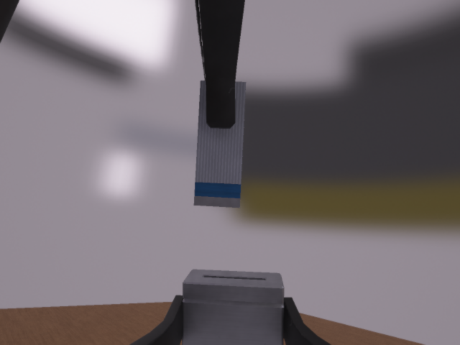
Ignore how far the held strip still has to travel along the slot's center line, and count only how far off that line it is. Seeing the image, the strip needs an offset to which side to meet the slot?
The right
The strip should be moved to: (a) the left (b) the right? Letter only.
b
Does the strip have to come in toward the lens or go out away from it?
in
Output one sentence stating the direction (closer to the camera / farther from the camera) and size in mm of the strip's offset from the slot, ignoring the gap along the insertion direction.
The strip is 25.6 mm farther from the camera.
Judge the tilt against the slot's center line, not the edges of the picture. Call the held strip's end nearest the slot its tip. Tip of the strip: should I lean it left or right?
Right.
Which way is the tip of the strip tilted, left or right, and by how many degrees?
Left, 2 degrees
